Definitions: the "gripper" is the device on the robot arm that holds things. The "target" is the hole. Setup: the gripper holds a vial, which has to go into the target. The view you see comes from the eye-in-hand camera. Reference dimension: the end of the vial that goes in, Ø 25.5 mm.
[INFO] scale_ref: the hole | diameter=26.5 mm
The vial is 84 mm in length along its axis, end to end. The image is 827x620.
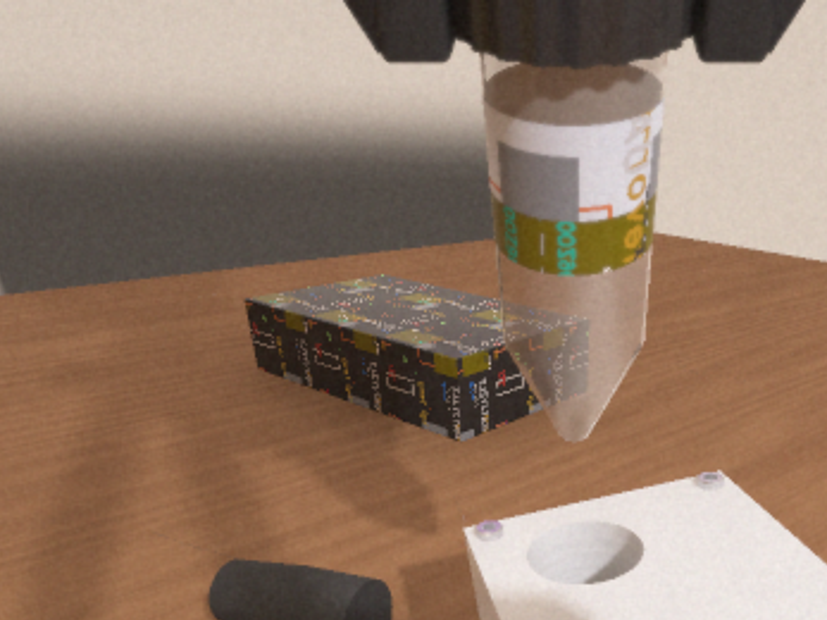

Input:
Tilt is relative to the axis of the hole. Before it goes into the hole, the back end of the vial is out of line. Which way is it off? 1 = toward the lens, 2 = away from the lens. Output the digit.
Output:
1
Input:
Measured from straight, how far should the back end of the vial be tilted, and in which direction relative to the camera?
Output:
17°, away from the camera
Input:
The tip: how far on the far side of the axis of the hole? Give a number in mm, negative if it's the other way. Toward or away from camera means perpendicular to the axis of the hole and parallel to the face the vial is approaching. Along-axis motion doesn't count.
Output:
0.0
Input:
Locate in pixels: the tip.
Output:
(573, 431)
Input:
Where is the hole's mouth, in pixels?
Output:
(585, 550)
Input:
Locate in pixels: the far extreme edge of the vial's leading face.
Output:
(573, 421)
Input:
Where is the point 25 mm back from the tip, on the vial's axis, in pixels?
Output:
(573, 323)
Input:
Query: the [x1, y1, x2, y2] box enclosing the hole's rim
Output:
[527, 521, 644, 584]
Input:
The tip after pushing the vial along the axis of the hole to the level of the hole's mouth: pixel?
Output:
(583, 551)
